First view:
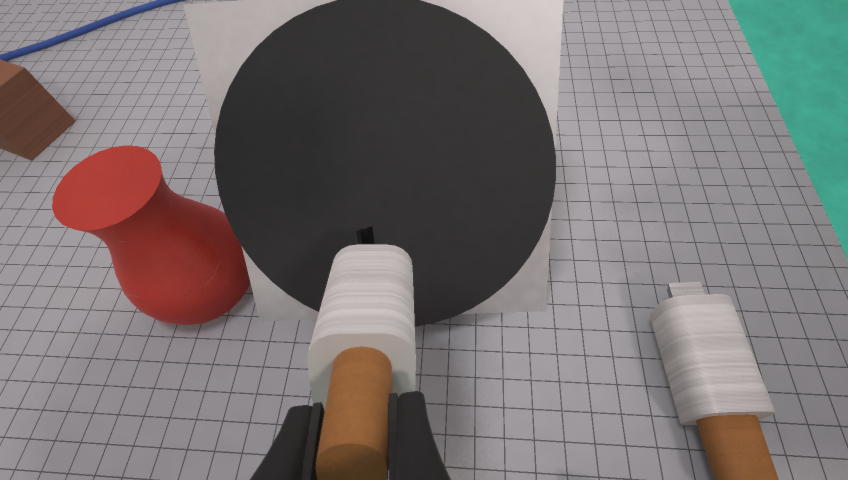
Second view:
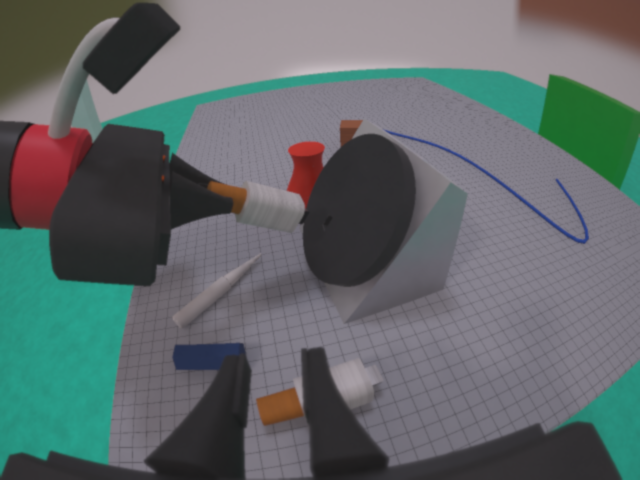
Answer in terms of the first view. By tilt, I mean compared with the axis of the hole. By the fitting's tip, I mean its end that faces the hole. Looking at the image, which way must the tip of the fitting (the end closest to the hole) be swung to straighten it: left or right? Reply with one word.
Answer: right

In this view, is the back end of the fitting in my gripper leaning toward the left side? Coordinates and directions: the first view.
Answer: No

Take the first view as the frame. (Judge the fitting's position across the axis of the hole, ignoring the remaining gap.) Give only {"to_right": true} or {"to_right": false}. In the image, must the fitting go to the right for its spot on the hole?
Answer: {"to_right": false}

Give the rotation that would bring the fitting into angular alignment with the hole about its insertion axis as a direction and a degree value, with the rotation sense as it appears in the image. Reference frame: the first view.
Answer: anticlockwise 5 deg

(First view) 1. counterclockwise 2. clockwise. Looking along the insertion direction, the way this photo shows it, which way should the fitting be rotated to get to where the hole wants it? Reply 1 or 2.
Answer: 1

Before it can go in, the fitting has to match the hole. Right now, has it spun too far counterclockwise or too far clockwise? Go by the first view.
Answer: clockwise

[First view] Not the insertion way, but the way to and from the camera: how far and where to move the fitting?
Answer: 4.6 mm farther from the camera

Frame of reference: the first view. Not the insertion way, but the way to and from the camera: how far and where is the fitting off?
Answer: 4.6 mm too close to the camera

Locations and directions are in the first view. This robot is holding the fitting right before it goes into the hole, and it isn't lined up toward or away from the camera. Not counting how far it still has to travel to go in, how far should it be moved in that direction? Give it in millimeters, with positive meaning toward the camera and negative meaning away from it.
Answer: -4.6 mm
